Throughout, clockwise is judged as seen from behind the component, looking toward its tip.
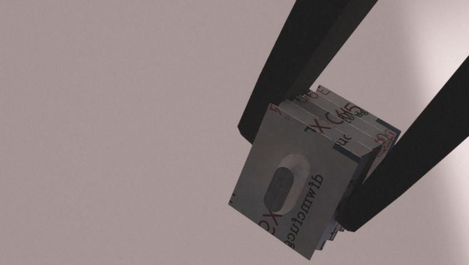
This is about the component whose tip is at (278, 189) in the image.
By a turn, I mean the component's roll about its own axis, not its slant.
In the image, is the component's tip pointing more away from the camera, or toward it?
toward

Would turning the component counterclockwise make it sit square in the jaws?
yes
